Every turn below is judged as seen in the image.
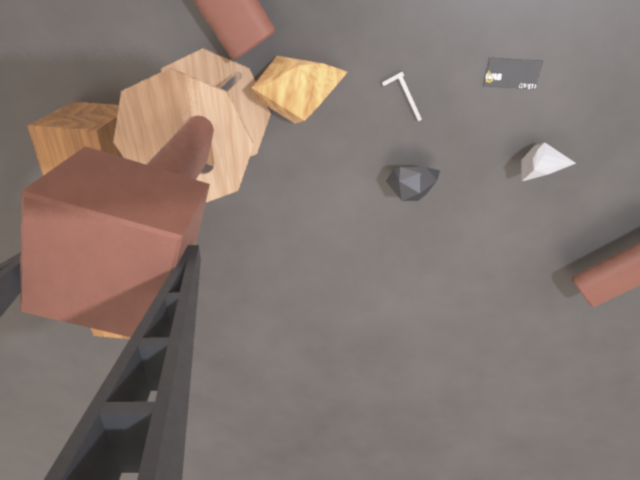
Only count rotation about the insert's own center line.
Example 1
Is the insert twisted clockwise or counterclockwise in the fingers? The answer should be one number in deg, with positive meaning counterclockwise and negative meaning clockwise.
-19
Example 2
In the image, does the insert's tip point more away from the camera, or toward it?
Away
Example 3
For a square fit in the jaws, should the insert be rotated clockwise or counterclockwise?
Counterclockwise
